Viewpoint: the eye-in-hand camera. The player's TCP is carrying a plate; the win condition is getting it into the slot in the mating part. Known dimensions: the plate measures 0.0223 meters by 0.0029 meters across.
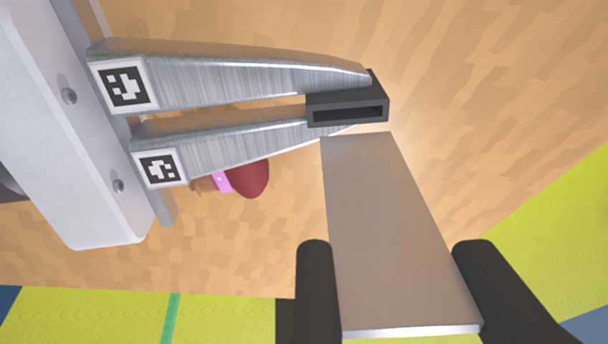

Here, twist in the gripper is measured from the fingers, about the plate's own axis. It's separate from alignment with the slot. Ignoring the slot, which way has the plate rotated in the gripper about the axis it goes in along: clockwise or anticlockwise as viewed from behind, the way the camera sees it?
anticlockwise
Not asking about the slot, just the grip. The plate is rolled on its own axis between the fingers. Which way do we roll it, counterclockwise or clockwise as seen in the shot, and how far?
Clockwise, 5°
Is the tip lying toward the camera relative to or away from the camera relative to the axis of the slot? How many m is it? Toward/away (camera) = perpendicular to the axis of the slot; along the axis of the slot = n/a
away, 0.0033 m
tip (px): (354, 137)
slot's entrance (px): (347, 113)
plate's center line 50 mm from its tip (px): (391, 268)
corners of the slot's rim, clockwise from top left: (312, 111), (383, 105), (382, 116), (313, 122)
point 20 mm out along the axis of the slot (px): (356, 143)
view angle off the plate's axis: 31°
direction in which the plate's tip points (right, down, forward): [-0.01, -0.58, 0.81]
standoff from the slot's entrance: 0.0106 m
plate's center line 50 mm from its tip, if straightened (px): (392, 268)
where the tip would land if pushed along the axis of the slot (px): (350, 122)
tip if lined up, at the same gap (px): (351, 128)
